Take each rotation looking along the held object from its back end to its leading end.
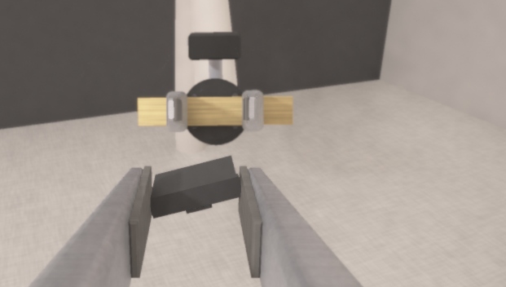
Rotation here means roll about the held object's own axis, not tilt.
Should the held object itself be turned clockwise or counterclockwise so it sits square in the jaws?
Clockwise
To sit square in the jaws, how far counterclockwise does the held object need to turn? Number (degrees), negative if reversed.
-15
